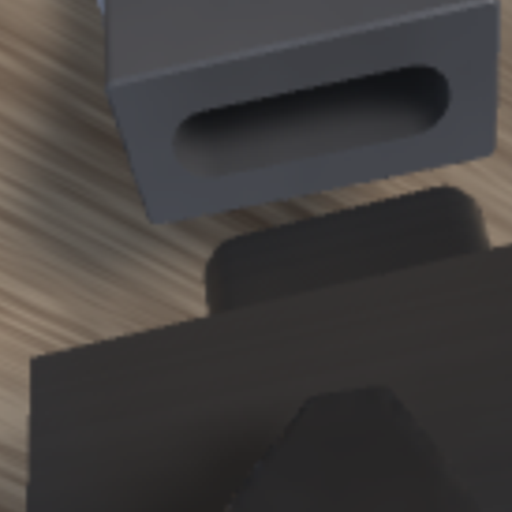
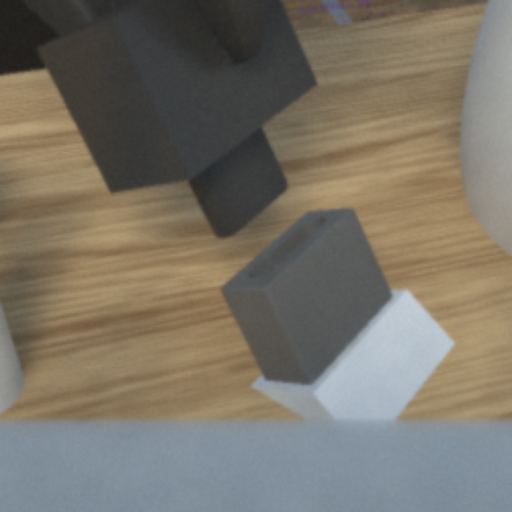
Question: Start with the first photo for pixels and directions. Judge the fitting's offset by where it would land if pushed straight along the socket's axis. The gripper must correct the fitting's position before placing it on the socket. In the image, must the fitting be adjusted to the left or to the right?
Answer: To the left
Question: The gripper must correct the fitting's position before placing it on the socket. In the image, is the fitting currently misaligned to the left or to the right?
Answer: To the right
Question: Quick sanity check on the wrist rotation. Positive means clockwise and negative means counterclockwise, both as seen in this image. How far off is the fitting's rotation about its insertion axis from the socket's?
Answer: -3°
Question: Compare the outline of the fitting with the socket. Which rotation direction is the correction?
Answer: Clockwise
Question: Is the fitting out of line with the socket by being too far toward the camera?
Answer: No
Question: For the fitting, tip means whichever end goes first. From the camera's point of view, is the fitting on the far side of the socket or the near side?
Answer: The far side
